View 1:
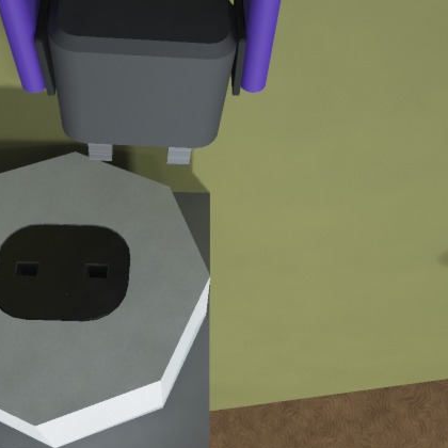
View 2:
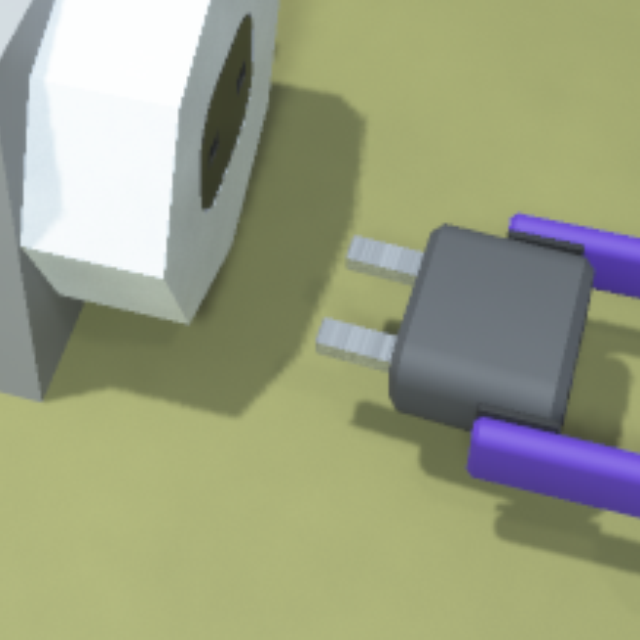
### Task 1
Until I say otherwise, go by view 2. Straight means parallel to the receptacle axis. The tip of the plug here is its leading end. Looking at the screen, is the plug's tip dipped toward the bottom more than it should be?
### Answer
No
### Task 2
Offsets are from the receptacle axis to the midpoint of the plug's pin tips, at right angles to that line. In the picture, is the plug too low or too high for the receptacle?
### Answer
It's too low in the picture.
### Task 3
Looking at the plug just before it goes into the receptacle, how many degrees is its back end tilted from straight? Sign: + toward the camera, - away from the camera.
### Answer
+4°
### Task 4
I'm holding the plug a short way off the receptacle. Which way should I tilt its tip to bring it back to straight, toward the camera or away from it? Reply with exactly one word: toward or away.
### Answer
toward
